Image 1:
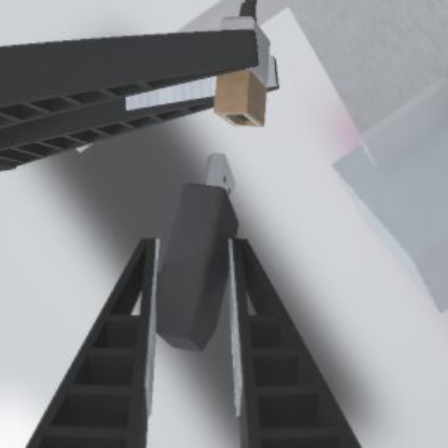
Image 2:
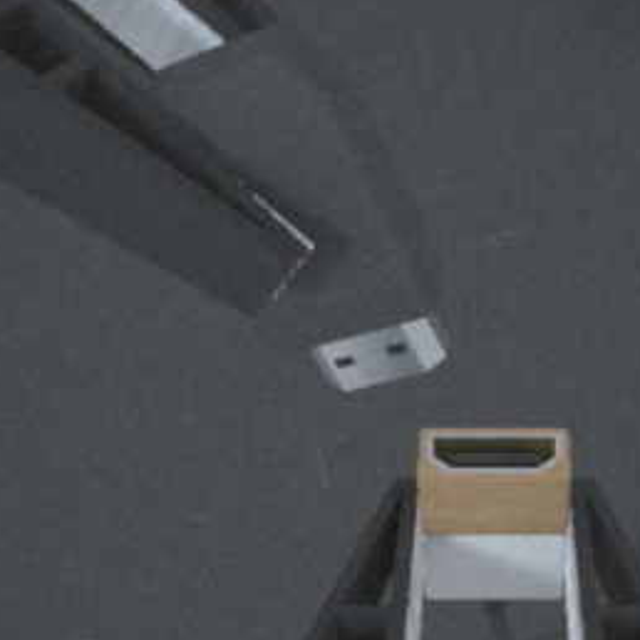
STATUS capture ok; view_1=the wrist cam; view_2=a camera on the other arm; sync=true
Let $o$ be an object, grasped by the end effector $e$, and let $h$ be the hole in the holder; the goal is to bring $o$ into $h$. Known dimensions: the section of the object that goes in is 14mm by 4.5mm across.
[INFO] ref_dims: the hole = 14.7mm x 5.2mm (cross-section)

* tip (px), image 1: (221, 167)
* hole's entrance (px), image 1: (240, 119)
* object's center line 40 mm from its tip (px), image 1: (180, 339)
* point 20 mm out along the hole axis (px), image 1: (233, 201)
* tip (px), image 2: (388, 369)
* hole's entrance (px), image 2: (494, 452)
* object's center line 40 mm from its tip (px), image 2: (216, 68)
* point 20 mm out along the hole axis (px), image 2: (494, 319)
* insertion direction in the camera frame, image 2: [0.00, 0.74, 0.67]
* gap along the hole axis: 13.3 mm
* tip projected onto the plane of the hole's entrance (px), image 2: (396, 454)
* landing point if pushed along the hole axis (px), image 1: (225, 109)
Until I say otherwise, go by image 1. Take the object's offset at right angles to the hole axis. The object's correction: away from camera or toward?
Away from the camera.
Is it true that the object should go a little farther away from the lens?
Yes
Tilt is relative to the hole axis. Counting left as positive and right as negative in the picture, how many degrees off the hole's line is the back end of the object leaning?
7°
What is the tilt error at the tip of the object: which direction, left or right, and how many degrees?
Right, 7°
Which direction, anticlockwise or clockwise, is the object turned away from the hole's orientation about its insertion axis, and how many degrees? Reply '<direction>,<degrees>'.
clockwise,4
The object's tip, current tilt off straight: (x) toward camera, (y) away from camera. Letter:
y
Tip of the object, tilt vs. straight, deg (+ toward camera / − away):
-19°
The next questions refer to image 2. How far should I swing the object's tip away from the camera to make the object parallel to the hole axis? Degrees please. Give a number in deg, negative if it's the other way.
-1
